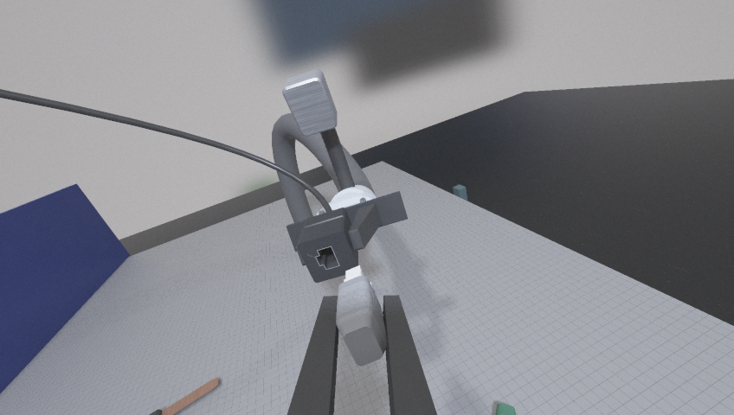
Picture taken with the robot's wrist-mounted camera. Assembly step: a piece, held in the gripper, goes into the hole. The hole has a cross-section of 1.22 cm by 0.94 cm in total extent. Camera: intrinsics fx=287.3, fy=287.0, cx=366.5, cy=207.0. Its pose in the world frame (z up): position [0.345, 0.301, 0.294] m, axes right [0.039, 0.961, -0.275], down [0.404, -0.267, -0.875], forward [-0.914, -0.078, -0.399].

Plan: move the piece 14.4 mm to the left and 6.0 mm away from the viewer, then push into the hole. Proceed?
Not yet. Swing the piece's back end 11.3 deg away from the viewer, pivoting on its leading end. Roll it 4.5 deg clockwise, as seen from its back end. Then make that move, and push it straight in.
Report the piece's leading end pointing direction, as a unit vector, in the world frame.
[-0.98, -0.08, -0.17]
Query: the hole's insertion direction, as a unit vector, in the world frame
[-1.00, 0.00, 0.01]
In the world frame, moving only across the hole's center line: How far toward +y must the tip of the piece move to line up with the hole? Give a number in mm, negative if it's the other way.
-15.6
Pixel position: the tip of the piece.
[358, 279]
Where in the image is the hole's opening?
[328, 258]
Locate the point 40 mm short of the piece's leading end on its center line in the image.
[363, 342]
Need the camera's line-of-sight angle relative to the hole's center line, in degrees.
34.8 deg
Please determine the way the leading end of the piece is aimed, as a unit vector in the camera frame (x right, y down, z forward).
[-0.07, -0.23, 0.97]
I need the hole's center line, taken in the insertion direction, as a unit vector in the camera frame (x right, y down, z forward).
[-0.04, -0.42, 0.91]
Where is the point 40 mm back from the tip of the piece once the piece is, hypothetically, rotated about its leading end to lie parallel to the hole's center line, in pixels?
[359, 362]
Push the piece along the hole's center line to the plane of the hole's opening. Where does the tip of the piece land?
[357, 249]
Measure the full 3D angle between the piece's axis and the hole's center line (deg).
11.3 deg
